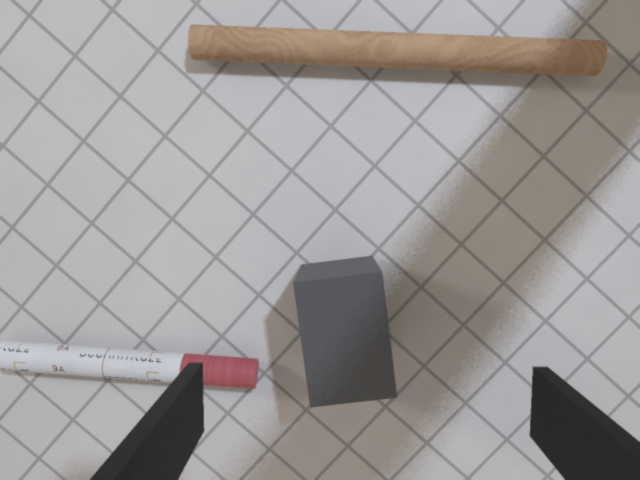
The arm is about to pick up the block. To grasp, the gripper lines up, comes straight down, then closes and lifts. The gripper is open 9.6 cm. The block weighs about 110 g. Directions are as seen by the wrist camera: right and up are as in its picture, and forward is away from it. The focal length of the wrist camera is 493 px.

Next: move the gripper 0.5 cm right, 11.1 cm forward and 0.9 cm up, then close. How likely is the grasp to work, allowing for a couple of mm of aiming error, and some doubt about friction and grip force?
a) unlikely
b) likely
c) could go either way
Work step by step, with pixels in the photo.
Open fingertips: (263, 311) and (448, 312)
Their height above the table: 1.6 cm
Way in: clear.
The fingers overlap it by 3.8 cm from their tips.
Width at the pads: 4.0 cm
Once gripped, the pads press on it head-on.
Weight: about 110 g
Center of mass: (344, 324), 0.3 cm horizontally from the middle of where it's gripped
The pads can hold that.
Answer: b
